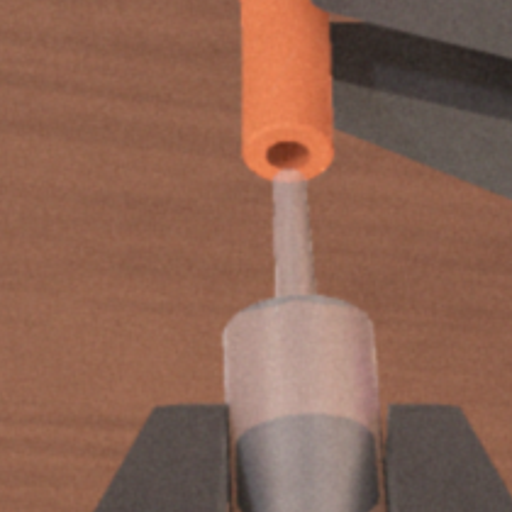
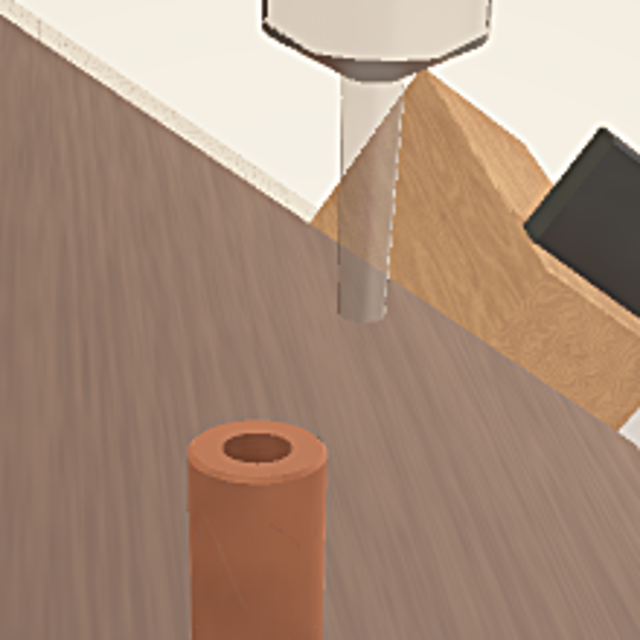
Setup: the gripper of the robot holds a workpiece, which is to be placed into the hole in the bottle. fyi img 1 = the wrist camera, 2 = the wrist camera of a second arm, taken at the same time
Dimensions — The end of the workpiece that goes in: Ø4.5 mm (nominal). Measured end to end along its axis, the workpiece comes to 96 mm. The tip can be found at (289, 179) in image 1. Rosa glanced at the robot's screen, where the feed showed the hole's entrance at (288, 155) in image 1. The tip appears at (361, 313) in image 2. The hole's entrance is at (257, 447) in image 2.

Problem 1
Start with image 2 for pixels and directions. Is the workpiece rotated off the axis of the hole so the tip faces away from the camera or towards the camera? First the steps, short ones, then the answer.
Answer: Tip at (361, 313)
10 mm back along its center line: (367, 182)
If it were straight, that would be at (366, 181)
The difference has a component of 1.3 px towards the camera
At about 4.12 px/mm, that's 1.3 / 4.12 = 0.3 mm
Its tail end leans asin(0.3 / 10) = 2° that way, so its tip points away from the camera
Answer: Away
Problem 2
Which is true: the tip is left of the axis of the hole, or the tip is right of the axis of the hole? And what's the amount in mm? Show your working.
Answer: Tip at (361, 313), hole at (257, 447)
Gap along the axis ≈ 10.0 mm
Pushed straight in, it lands at (356, 434)
Its miss has a component of 98.7 px right
Scale that way ≈ 12.63 px/mm
Offset = 98.7 / 12.63 = 7.8 mm
Answer: 7.8 mm right
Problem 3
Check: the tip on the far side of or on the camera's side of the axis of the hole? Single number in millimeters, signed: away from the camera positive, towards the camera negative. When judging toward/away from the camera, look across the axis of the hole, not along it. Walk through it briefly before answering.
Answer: Image 2: tip at (361, 313), hole at (257, 447)
Image 1: tip at (289, 179), hole at (288, 155)
Let g be the gap along the axis, d the offset away from image 2's camera, and s the offset to the right in image 2
s ≈ 7.8 mm
In image 2 it looks 10.2 mm out along the axis: 0.91 g + 0.42 d - 0.01 s = 10.2
In image 1 it looks 0.1 mm across the axis (right is positive): -0.93 d + 0.36 s = 0.1
Solving: g = 10.0 mm, d = 2.9 mm
Answer: 2.9
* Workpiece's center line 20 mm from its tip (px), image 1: (298, 331)
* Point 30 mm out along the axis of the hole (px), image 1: (292, 370)
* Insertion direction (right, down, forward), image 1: [-0.04, -0.89, 0.46]
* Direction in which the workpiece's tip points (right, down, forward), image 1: [-0.07, -0.89, 0.45]
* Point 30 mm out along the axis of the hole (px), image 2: (258, 43)
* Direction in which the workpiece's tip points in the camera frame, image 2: [-0.03, 0.80, 0.60]
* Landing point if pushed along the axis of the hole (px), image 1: (287, 109)
